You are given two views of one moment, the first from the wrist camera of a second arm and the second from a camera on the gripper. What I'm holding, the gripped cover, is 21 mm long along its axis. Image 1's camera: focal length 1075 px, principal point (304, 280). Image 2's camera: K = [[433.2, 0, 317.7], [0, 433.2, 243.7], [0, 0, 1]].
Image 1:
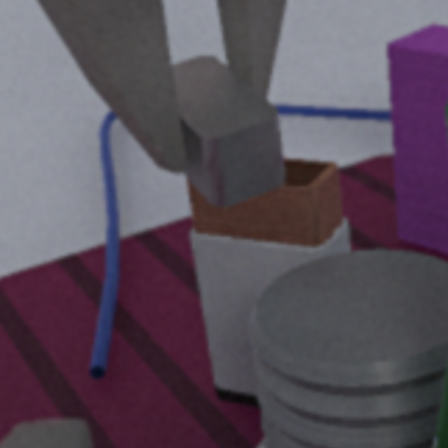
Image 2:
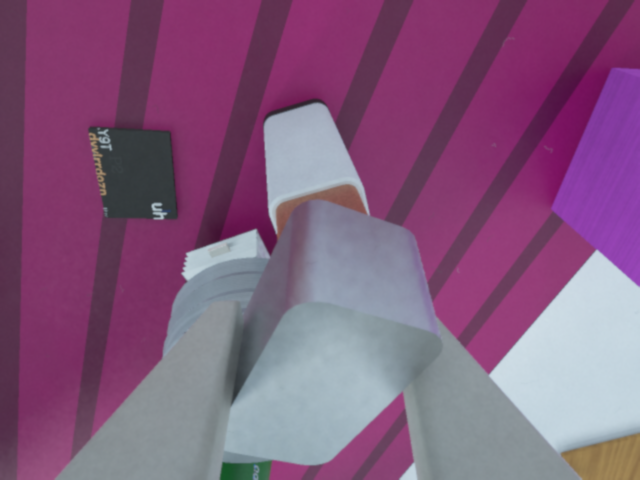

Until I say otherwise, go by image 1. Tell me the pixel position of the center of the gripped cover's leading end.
(218, 161)

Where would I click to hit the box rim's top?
(261, 169)

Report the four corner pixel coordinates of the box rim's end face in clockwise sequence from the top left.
(181, 177), (214, 151), (341, 162), (313, 190)

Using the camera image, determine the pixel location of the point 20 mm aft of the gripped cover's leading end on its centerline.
(208, 96)

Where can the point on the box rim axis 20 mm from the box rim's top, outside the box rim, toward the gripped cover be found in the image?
(252, 100)

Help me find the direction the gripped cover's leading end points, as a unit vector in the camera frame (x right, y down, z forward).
[0.09, 0.78, 0.62]

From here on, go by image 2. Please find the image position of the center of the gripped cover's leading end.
(313, 298)

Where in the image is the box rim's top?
(347, 313)

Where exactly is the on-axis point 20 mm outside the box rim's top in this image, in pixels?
(368, 395)

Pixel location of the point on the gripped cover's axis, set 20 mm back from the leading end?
(312, 397)

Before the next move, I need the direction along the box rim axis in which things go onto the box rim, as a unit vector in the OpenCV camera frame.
[-0.12, -0.57, 0.82]

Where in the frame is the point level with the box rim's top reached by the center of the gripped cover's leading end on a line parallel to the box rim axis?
(311, 285)

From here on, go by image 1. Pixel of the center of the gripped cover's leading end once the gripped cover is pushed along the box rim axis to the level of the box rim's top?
(220, 174)

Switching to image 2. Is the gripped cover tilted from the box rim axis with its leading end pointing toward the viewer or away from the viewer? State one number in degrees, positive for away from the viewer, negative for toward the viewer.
-5

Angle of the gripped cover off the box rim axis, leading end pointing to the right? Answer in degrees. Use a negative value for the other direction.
+8

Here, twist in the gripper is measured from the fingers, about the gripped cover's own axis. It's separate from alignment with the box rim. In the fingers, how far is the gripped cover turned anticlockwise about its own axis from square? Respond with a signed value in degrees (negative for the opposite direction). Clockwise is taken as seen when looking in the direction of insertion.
-23

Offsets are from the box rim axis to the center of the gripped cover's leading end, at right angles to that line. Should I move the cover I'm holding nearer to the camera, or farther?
I should move it farther.

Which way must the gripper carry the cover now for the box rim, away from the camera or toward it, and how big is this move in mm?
Away from the camera, 9.5 mm.

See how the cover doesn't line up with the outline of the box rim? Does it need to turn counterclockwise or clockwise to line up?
counterclockwise

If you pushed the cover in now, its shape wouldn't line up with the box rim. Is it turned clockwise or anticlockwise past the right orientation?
It's turned clockwise past it.
